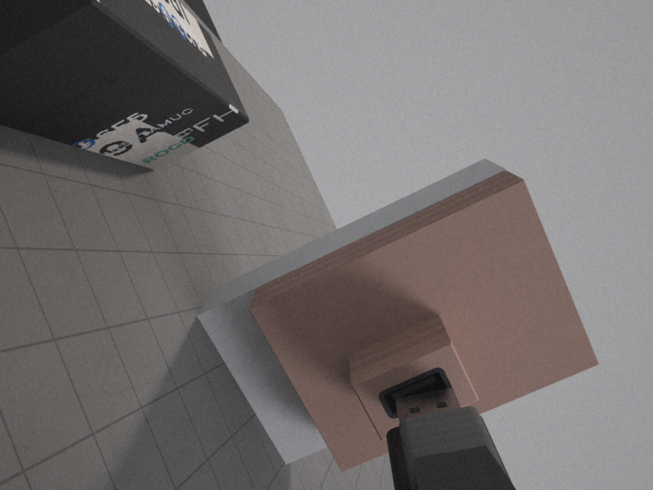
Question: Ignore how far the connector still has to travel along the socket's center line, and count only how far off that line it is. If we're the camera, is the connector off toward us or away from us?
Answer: away from us
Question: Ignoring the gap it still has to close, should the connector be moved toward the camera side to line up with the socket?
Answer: Yes
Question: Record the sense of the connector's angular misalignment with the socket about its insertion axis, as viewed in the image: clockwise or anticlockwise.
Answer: clockwise
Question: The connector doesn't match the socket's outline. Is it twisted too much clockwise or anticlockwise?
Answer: clockwise
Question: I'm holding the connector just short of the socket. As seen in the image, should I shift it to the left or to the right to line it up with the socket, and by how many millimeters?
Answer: To the left, 1.4 mm
